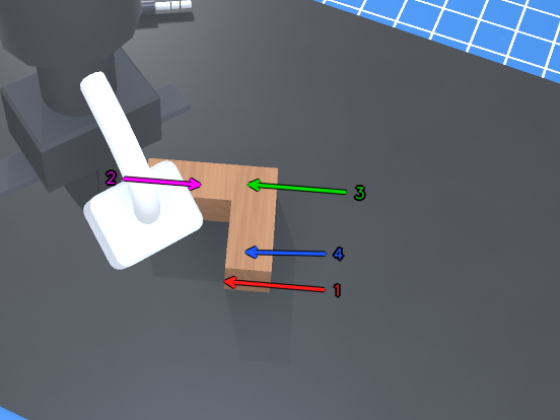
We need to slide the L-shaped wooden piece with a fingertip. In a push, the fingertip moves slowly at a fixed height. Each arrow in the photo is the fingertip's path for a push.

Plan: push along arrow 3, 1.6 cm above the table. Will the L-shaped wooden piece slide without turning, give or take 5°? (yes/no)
no
